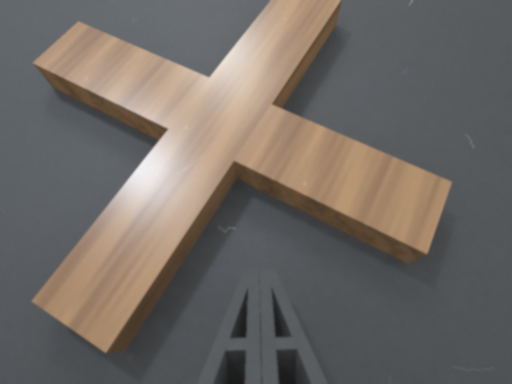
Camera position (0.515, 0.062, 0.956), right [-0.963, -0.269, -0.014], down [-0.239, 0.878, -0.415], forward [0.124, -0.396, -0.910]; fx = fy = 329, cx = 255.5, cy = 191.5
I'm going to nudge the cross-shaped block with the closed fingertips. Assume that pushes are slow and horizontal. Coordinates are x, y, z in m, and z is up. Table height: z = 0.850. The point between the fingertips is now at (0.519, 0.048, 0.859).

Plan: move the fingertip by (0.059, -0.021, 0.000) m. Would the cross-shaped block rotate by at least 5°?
Yes.

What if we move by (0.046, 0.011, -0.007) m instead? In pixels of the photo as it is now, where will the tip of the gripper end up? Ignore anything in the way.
(108, 284)
